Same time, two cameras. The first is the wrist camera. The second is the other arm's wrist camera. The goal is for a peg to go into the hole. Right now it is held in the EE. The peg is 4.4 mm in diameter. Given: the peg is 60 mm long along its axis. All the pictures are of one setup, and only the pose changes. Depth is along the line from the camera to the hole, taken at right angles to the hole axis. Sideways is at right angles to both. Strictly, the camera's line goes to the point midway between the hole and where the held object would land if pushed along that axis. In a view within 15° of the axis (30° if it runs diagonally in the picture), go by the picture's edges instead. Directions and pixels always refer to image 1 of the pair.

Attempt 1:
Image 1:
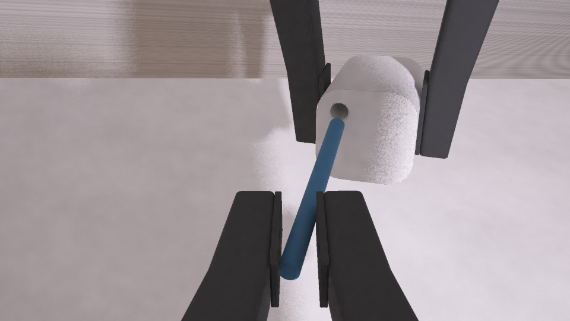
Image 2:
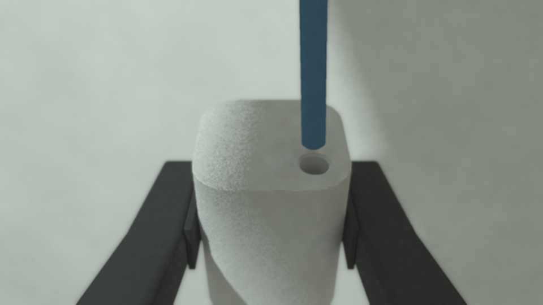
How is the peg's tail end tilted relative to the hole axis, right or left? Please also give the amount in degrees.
right, 5 degrees

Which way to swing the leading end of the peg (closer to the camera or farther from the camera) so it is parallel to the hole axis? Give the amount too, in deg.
farther, 4 degrees

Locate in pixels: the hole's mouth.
[338, 112]

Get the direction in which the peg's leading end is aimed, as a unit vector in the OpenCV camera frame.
[0.24, -0.52, 0.82]

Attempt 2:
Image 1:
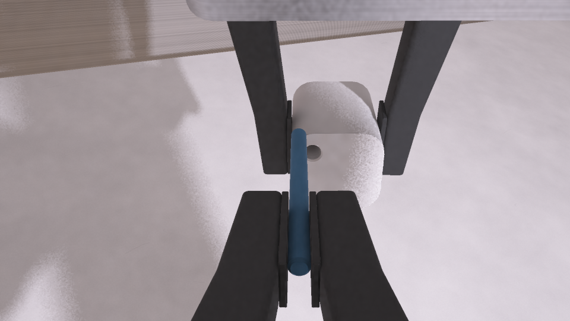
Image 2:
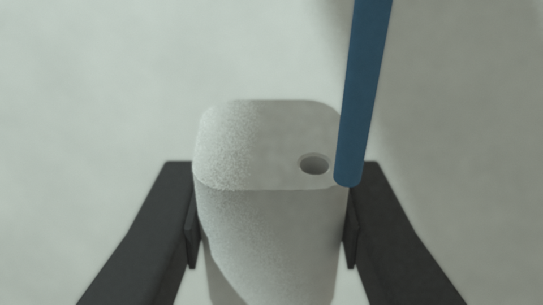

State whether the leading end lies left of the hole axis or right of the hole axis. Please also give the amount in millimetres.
left, 4.0 mm

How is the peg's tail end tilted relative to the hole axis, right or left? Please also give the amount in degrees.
right, 1 degree

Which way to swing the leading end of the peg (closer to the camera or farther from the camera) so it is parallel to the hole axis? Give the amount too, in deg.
closer, 6 degrees

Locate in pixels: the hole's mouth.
[312, 153]

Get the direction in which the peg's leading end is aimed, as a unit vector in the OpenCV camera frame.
[0.02, -0.45, 0.89]

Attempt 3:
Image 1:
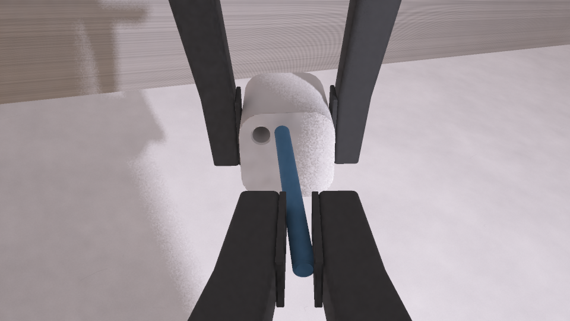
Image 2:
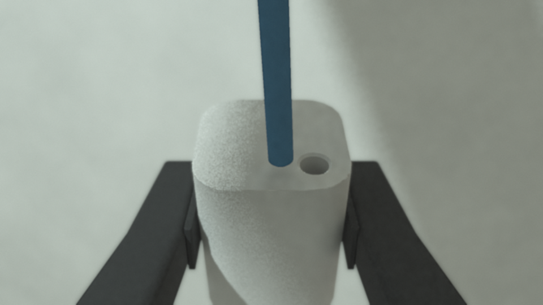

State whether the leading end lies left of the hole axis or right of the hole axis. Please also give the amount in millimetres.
right, 6.0 mm

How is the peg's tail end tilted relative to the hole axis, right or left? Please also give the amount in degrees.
right, 3 degrees

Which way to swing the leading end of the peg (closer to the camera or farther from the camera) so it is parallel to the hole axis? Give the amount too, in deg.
farther, 1 degree

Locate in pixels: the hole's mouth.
[261, 135]

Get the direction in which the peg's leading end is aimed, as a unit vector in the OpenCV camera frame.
[-0.07, -0.47, 0.88]

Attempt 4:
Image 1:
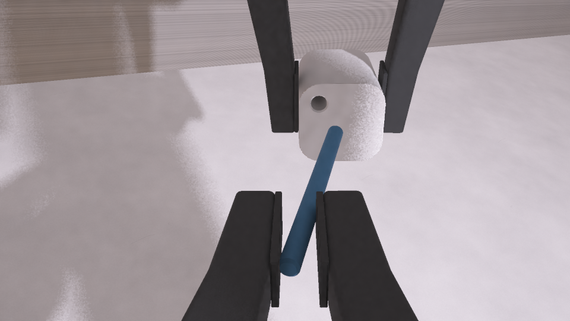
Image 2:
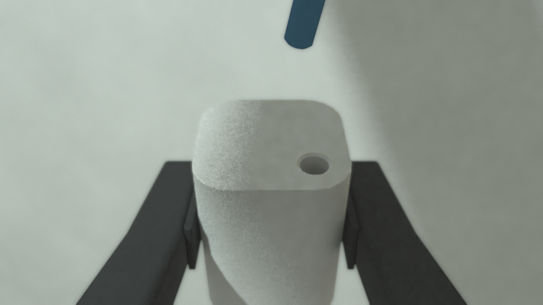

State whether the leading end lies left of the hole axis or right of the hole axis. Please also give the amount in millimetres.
right, 4.0 mm

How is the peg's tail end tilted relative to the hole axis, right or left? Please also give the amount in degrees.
left, 12 degrees

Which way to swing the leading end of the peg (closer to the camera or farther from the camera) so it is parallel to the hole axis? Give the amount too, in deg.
closer, 2 degrees

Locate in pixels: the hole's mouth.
[318, 103]

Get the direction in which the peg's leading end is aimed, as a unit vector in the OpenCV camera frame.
[0.23, -0.47, 0.85]
